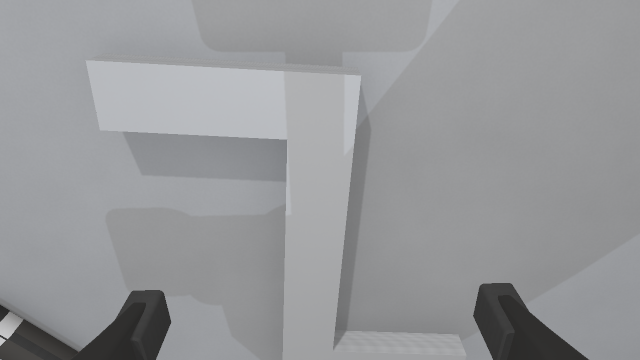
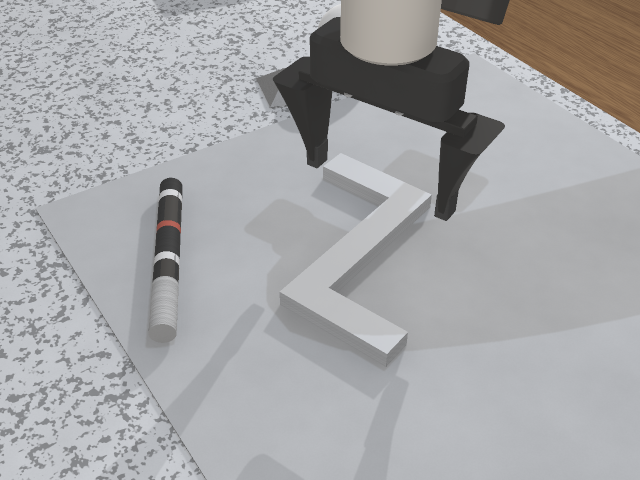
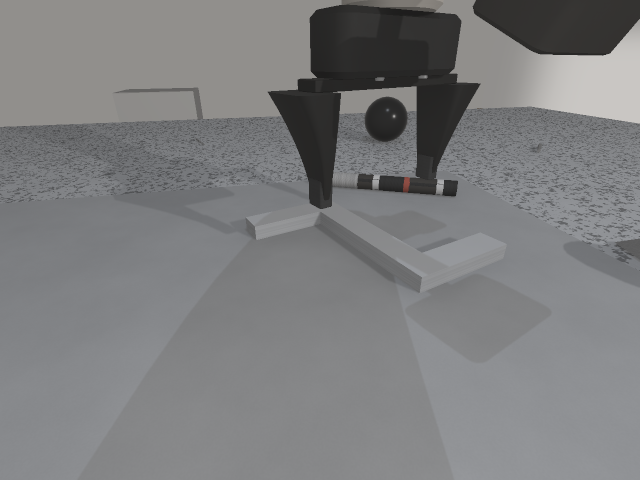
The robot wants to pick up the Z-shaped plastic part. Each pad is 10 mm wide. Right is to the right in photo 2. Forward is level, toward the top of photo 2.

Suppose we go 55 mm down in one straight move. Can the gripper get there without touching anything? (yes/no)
no
